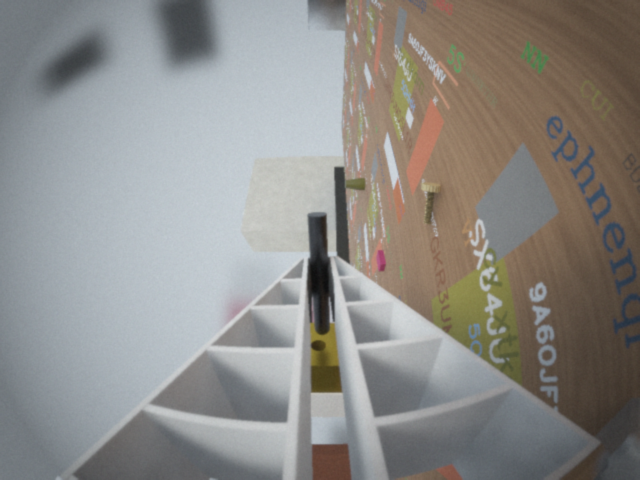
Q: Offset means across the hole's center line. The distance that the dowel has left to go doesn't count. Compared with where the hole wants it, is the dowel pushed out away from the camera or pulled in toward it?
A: Pushed out
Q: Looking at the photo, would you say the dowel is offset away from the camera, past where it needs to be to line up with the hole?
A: Yes
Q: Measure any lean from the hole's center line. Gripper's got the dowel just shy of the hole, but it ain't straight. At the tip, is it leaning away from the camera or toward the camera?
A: Toward
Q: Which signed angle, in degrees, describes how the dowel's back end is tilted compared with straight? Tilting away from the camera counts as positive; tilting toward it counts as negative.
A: +2°
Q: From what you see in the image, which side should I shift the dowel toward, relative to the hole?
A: The left
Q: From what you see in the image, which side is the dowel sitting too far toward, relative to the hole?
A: The right
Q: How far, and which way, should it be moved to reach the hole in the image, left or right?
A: 2.3 mm left
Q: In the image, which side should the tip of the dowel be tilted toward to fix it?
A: Left
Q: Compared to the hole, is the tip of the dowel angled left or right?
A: Right.
